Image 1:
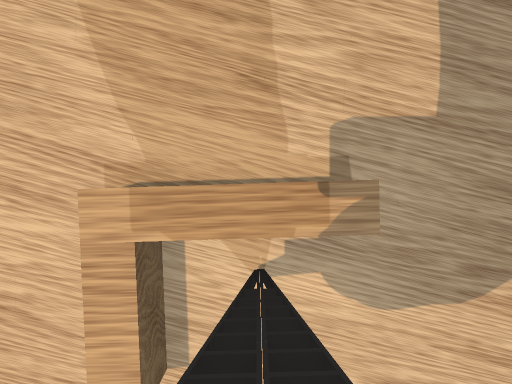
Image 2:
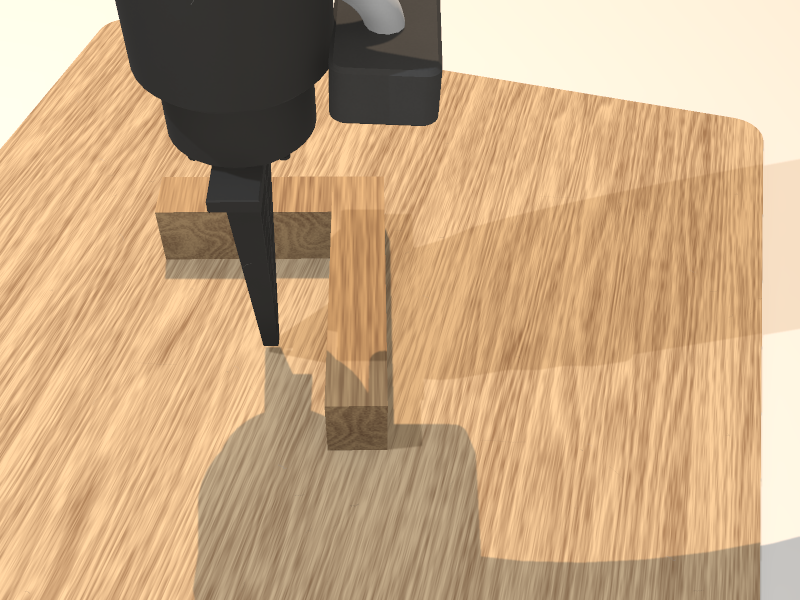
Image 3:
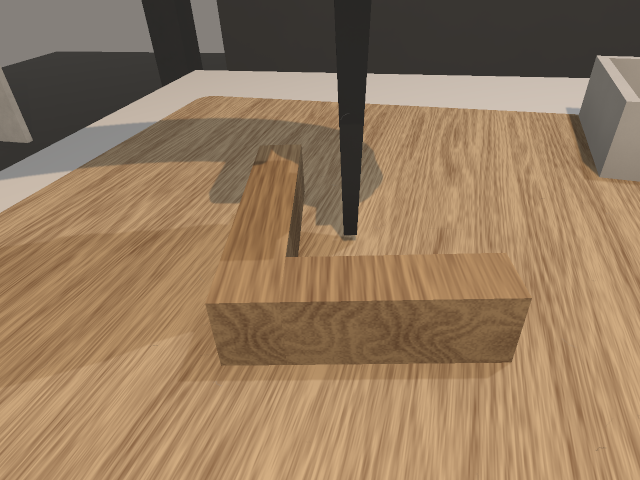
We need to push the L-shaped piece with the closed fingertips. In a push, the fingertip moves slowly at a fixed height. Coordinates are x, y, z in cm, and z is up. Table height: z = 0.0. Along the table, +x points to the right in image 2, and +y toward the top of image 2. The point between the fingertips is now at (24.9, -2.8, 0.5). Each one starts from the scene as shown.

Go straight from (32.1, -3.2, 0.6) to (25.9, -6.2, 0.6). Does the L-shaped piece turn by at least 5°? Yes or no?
Yes

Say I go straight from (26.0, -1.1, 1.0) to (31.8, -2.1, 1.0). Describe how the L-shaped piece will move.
It slides, and turns counterclockwise by about 15° (seen from above).

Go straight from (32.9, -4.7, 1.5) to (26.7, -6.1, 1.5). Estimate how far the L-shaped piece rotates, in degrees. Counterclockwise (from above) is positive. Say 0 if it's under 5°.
-23

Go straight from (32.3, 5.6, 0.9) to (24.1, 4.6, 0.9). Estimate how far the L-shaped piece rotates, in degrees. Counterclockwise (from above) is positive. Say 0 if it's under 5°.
35

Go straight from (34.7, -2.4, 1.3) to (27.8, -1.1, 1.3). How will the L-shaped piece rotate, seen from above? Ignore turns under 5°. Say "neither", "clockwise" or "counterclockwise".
clockwise

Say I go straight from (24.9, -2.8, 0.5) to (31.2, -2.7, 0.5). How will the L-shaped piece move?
It slides, and turns counterclockwise by about 25° (seen from above).

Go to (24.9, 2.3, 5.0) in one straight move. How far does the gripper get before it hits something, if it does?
All the way

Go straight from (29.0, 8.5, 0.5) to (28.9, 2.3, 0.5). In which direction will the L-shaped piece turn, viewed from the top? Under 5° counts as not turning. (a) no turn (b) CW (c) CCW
b

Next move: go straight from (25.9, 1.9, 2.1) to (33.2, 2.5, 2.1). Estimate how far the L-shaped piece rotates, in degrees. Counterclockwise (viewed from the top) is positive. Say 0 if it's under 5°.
-20

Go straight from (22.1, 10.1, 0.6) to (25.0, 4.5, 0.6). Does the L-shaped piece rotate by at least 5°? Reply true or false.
false

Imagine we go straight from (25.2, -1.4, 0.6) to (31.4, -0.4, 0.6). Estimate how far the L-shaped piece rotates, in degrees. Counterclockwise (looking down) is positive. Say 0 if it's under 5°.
16

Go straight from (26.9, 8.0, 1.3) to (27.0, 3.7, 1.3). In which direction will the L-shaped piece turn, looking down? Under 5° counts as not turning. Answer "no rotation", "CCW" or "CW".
no rotation

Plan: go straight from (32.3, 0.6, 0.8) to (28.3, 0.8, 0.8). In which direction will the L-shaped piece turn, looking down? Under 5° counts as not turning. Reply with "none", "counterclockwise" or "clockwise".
none
